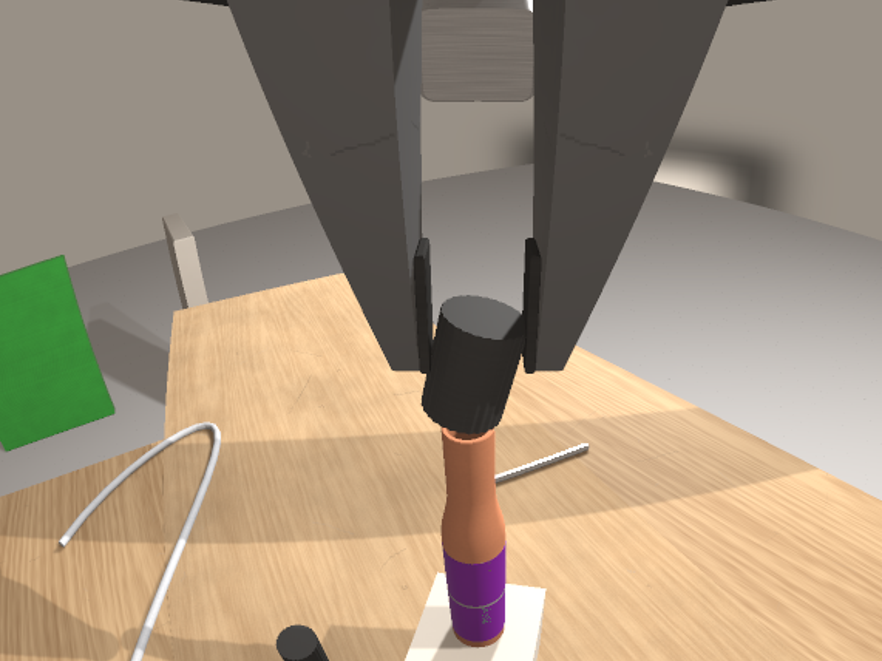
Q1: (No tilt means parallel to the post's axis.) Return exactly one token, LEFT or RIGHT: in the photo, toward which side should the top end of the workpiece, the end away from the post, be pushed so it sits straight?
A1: LEFT
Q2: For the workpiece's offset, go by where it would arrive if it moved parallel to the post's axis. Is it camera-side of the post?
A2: Yes.
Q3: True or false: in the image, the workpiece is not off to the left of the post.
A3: False
